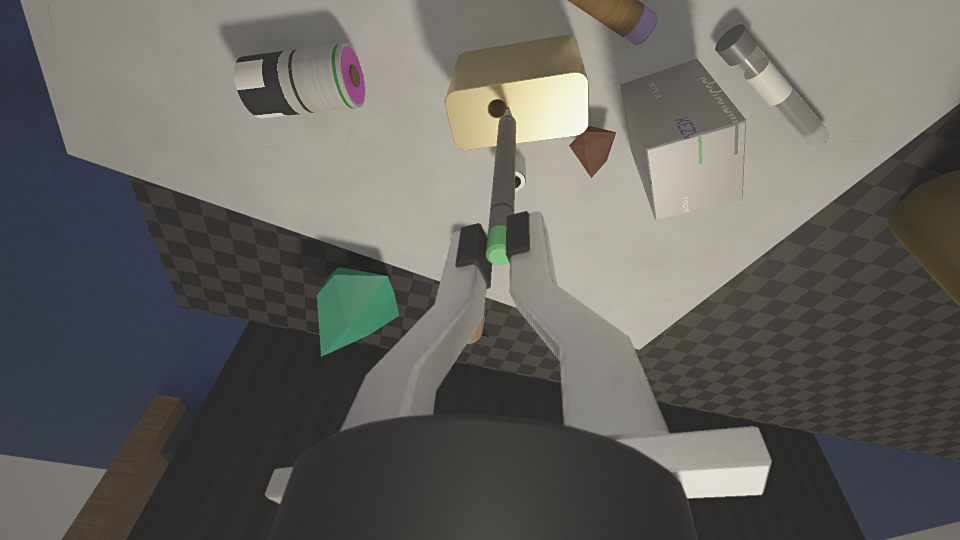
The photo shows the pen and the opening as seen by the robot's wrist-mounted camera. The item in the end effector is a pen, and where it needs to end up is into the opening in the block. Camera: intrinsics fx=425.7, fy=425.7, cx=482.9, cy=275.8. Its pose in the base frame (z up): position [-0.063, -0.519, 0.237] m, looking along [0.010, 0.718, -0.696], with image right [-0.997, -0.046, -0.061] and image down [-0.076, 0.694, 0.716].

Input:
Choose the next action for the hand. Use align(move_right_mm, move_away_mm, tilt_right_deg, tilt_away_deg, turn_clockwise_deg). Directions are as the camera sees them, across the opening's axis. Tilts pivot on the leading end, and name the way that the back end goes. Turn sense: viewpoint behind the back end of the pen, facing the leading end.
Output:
align(-5.3, 1.2, 0, 2, 0)
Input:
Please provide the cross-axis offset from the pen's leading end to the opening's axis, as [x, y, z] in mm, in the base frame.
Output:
[5.3, 1.2, 0.0]
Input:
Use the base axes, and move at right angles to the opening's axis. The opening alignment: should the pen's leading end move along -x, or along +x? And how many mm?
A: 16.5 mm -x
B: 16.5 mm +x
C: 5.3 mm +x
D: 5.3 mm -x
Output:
C
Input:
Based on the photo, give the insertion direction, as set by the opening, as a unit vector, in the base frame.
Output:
[0.00, 0.00, -1.00]
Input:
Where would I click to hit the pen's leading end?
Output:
(508, 107)
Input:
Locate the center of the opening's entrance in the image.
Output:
(497, 109)
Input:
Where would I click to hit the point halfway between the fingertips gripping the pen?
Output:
(499, 233)
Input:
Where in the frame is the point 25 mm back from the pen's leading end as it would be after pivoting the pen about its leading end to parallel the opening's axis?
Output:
(507, 132)
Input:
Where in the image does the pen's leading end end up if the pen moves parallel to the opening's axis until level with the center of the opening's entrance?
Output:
(508, 107)
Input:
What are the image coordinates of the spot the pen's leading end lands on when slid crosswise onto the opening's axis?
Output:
(497, 109)
